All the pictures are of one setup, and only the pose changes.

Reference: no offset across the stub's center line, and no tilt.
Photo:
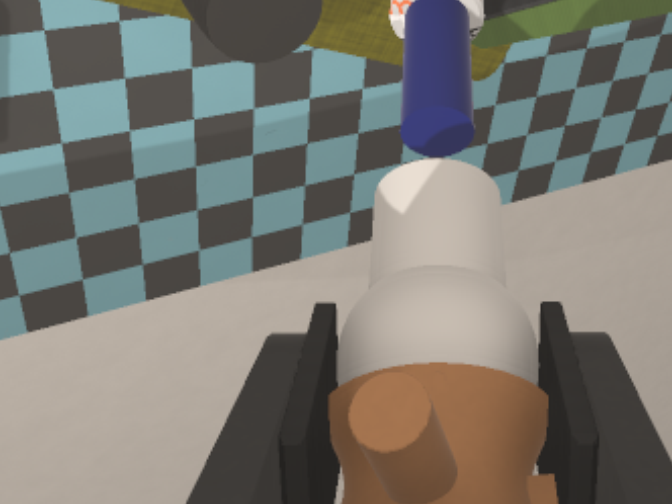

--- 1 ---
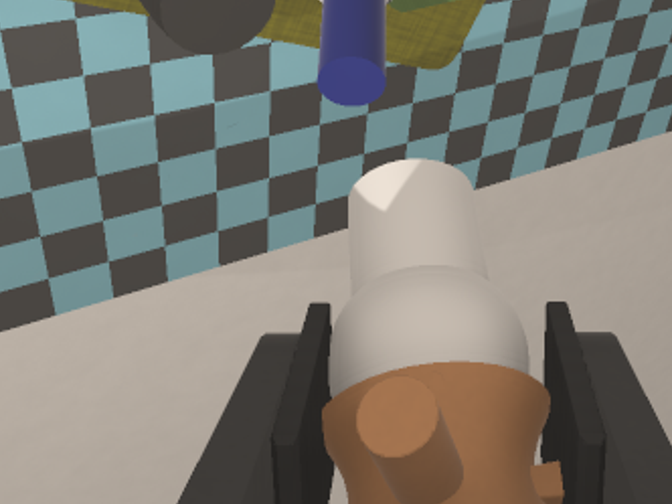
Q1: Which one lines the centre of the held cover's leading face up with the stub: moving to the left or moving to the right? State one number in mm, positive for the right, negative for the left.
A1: -7.0
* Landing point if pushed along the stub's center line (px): (406, 70)
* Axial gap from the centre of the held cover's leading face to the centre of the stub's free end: 20.7 mm

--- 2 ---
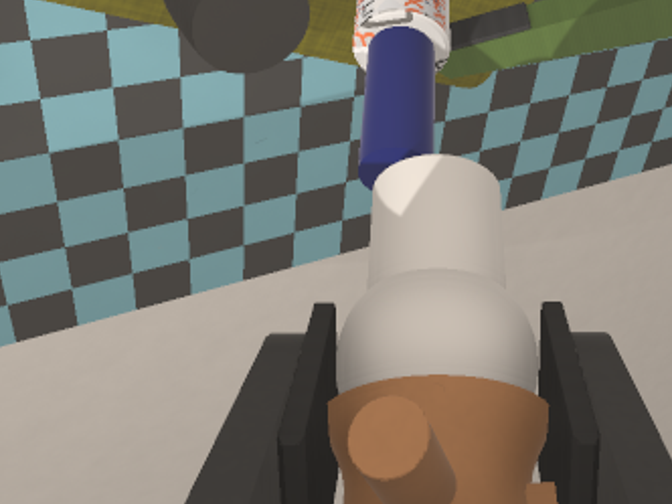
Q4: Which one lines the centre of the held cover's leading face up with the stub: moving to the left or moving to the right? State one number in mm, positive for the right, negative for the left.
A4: -4.5
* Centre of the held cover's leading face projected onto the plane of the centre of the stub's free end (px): (436, 158)
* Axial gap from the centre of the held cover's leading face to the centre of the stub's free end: 4.7 mm

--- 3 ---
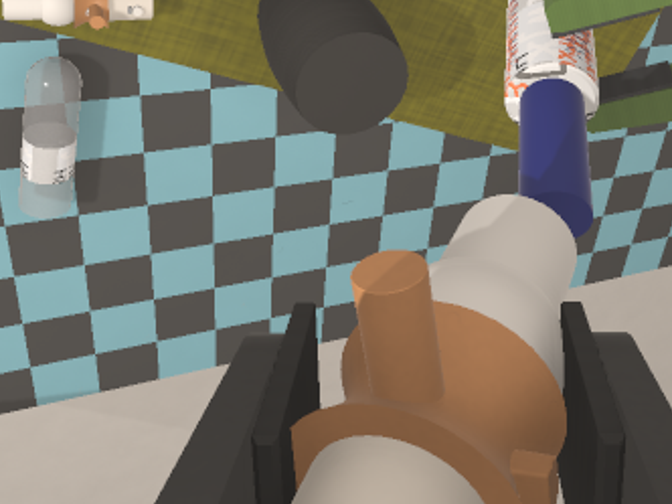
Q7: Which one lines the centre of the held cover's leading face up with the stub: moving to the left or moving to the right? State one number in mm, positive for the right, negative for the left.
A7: 4.4
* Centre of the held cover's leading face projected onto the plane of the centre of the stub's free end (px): (517, 218)
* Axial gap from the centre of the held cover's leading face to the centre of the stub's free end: 4.3 mm

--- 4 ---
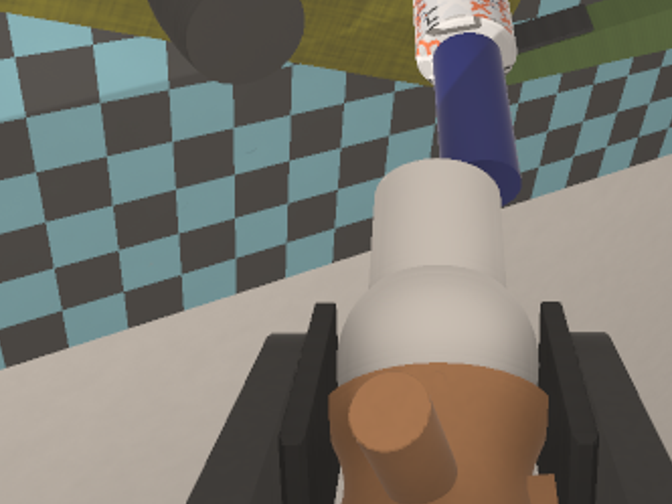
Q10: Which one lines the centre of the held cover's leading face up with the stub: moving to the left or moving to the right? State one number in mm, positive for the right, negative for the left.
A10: 5.0
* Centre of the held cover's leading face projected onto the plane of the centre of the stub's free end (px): (437, 194)
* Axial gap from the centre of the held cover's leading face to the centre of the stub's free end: 0.5 mm

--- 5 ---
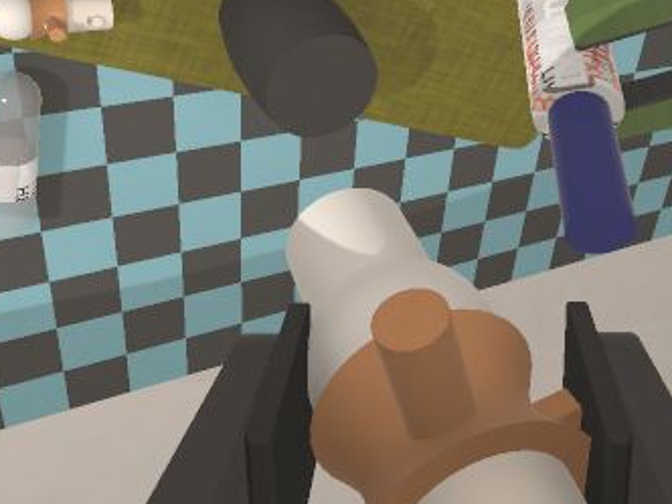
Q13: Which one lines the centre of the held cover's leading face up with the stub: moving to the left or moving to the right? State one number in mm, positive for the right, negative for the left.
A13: 29.6
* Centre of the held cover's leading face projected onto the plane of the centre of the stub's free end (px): (348, 207)
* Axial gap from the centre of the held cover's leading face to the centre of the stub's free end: 4.7 mm

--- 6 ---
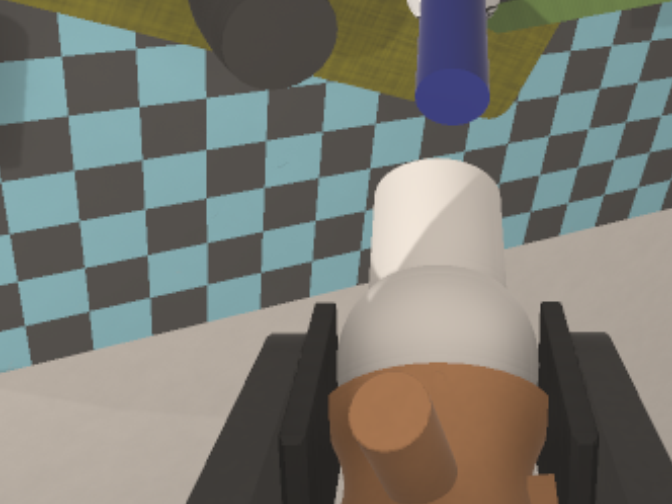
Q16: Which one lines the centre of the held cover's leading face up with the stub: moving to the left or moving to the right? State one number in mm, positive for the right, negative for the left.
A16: 1.5
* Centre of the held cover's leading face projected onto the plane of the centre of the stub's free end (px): (439, 124)
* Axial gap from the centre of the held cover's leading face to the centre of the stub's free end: 12.0 mm

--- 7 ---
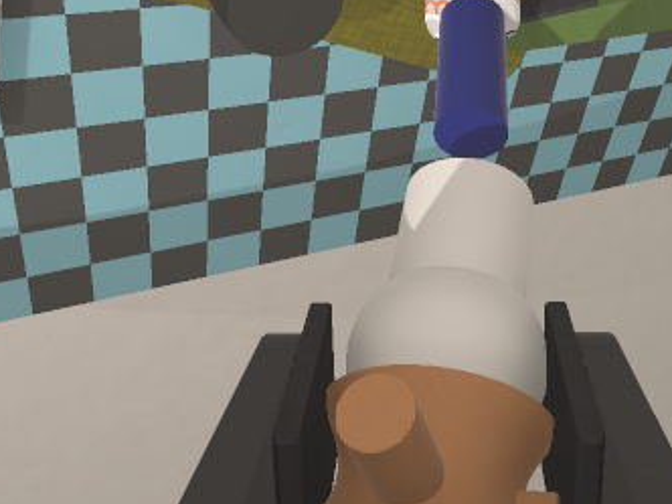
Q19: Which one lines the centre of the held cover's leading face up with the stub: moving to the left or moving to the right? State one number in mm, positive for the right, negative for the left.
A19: 0.0
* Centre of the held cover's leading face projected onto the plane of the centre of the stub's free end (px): (470, 134)
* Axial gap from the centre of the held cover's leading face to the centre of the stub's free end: 9.3 mm
